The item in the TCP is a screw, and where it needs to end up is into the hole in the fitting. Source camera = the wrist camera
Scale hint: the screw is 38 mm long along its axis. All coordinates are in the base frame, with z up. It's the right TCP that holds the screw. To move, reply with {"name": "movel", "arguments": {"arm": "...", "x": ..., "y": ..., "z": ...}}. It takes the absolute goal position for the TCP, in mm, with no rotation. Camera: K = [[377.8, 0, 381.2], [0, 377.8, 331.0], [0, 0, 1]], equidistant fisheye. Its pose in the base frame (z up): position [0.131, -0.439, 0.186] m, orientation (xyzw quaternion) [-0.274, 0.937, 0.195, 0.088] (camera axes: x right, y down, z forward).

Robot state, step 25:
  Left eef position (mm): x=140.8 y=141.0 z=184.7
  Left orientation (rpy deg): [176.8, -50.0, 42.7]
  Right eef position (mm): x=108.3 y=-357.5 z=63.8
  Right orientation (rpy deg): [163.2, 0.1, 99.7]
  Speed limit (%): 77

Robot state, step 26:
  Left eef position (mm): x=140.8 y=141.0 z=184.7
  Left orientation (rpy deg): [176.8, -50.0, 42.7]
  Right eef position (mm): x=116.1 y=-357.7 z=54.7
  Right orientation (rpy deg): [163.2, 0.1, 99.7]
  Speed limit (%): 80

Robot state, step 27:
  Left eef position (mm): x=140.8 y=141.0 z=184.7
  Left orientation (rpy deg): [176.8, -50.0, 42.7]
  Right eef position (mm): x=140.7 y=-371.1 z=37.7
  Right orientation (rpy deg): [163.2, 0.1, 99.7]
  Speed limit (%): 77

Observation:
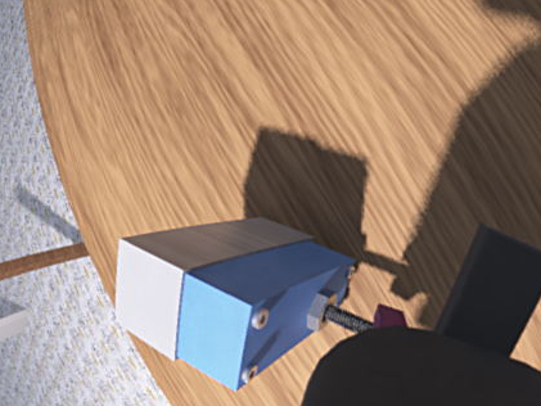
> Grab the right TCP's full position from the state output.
x=140.7 y=-371.1 z=37.7
